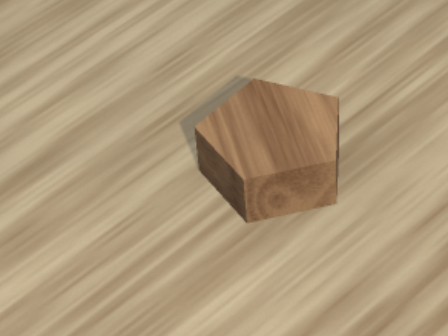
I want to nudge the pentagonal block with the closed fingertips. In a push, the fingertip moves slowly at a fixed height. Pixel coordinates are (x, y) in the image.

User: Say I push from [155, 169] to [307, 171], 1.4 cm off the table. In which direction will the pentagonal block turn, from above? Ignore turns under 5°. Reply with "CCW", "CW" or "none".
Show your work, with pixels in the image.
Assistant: In the image, it goes mostly right.
The center of mass is at [274, 149]. Projected to the push's height, it's at [273, 138].
The push's line passes below the center of mass.
Pushing right, below the center of mass, turns it counterclockwise.
Answer: CCW
